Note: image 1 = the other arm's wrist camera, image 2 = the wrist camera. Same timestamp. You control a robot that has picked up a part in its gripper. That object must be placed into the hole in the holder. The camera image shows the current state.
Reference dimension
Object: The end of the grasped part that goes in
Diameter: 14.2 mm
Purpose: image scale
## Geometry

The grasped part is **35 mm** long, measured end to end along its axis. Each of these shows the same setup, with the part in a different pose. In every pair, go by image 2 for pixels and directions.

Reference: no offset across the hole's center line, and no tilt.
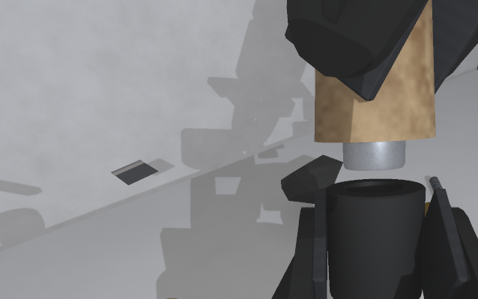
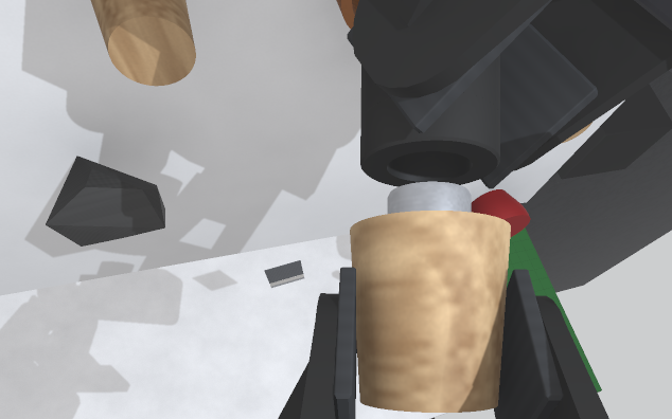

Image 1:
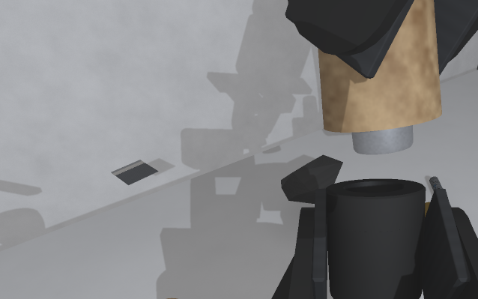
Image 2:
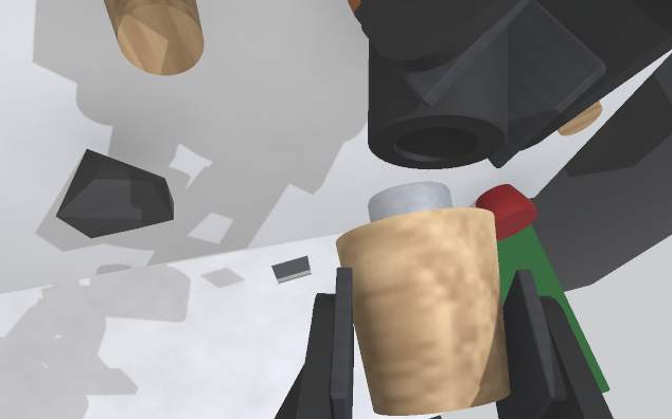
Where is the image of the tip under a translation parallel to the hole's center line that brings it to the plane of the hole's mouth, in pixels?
(408, 146)
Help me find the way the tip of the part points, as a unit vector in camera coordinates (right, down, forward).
[-0.15, -0.99, 0.05]

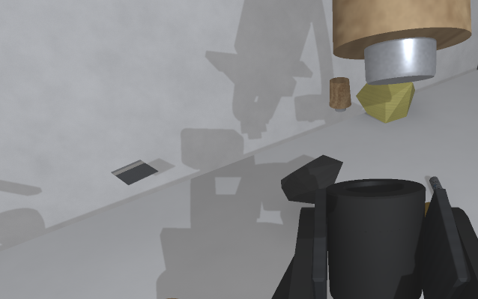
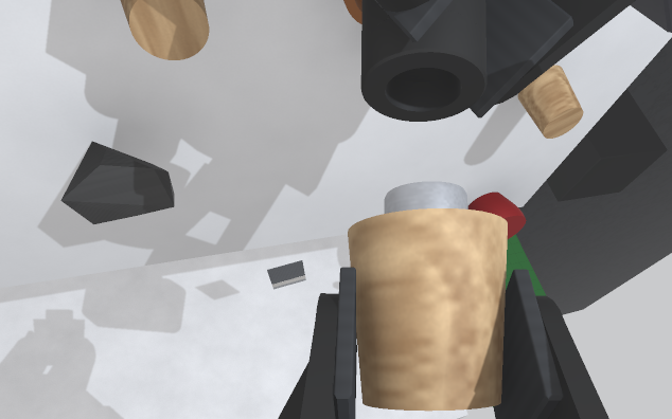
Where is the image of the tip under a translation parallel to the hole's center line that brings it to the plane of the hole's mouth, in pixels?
(425, 71)
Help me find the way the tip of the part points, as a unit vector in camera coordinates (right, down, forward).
[-0.02, -1.00, 0.07]

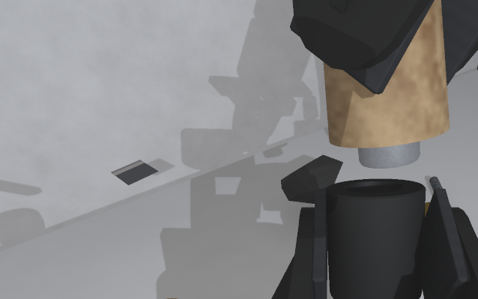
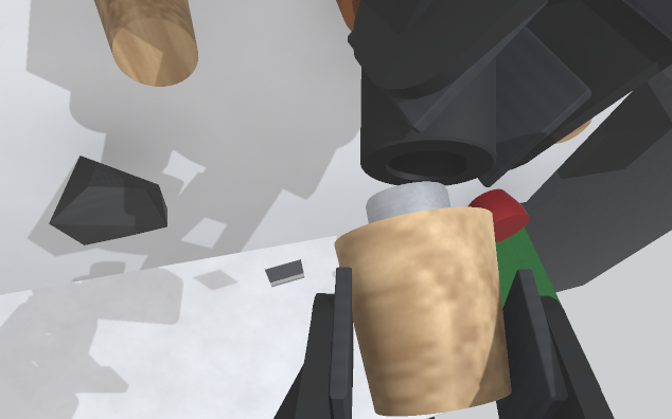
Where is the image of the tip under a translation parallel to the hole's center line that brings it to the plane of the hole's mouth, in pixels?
(406, 162)
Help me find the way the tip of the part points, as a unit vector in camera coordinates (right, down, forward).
[-0.17, -0.98, 0.05]

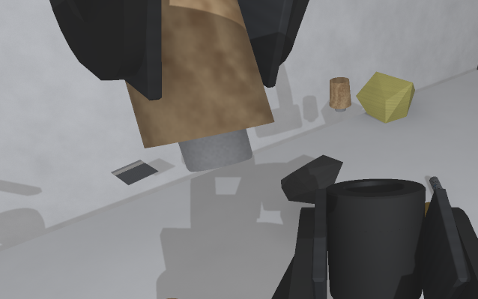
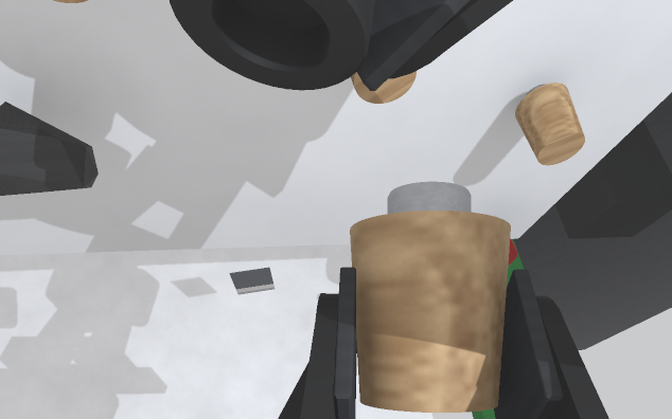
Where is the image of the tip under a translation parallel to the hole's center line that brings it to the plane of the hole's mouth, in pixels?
(433, 154)
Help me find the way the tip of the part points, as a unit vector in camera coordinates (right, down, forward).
[0.01, -1.00, 0.04]
